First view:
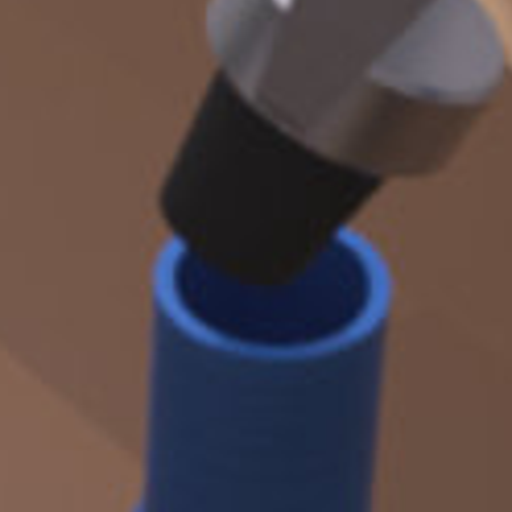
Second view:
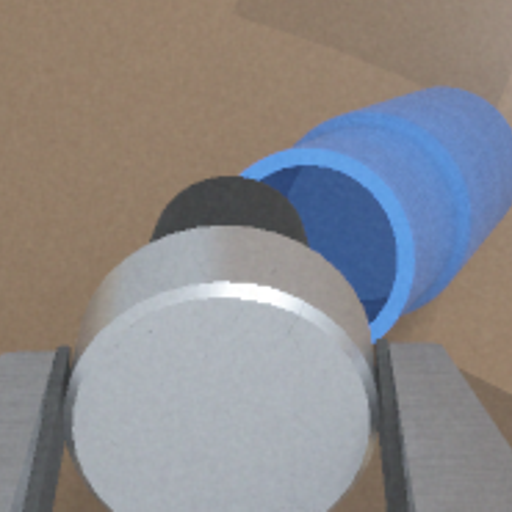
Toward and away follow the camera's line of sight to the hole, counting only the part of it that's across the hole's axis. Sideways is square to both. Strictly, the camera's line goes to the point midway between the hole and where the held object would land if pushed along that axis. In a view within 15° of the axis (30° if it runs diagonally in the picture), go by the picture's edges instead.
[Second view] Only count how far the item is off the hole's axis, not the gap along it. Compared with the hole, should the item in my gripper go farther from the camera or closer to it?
It should go closer to the camera.

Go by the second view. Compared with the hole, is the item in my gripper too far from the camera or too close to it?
It's too far from the camera.

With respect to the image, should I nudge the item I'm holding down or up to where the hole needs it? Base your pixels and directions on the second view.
down

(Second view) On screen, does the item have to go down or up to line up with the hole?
Down

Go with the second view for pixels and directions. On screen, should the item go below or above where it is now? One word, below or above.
below

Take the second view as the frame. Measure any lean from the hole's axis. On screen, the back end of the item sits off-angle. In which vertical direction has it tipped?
Down
